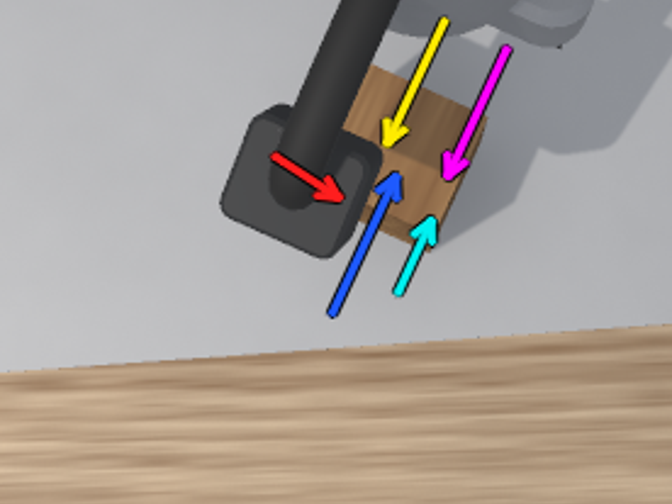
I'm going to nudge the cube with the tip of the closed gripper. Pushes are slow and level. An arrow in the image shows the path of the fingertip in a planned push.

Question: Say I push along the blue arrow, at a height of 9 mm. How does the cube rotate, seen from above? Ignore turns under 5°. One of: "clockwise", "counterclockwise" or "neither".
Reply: neither

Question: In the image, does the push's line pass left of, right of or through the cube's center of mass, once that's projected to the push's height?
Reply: Through it

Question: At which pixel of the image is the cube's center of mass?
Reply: (400, 160)

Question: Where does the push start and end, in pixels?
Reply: From (332, 313) to (396, 176)
